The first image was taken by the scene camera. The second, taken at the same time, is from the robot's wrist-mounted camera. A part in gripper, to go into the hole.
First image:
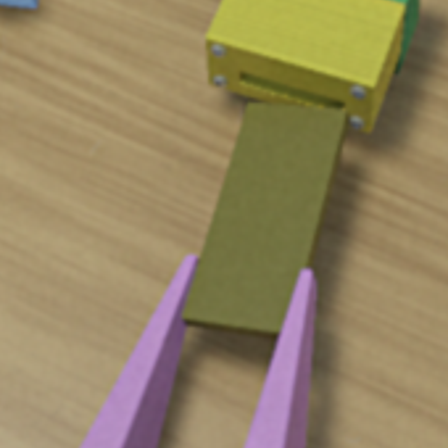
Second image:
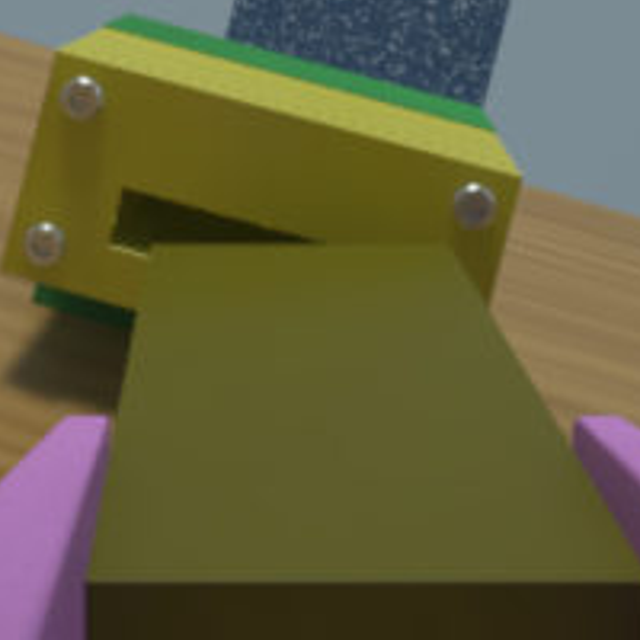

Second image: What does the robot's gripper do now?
Swing the part's back end 5 degrees left, pivoting on its leading end. Turn it 14 degrees clockwise, as seen from its back end. Shift the part 0.57 cm left. Then guide it straight in.
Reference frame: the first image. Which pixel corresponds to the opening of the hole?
x=292, y=92
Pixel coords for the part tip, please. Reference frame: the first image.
x=298, y=110
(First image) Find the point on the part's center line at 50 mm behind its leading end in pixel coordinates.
x=267, y=221
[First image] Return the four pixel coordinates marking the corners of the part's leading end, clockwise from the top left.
x=248, y=101, x=347, y=109, x=350, y=118, x=252, y=110
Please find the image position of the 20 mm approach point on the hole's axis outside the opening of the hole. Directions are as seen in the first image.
x=275, y=133
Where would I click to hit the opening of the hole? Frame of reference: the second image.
x=261, y=257
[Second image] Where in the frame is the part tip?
x=300, y=267
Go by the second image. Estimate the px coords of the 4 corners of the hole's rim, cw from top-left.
x=123, y=187, x=416, y=269, x=401, y=328, x=108, y=245
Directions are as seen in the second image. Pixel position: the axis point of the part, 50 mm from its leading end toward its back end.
x=325, y=399
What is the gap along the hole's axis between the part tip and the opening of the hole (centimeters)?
0.79 cm
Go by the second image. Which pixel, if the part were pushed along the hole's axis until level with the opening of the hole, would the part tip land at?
x=302, y=254
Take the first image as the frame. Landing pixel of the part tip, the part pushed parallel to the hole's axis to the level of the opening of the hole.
x=305, y=94
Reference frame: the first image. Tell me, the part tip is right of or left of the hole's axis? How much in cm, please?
right, 0.49 cm
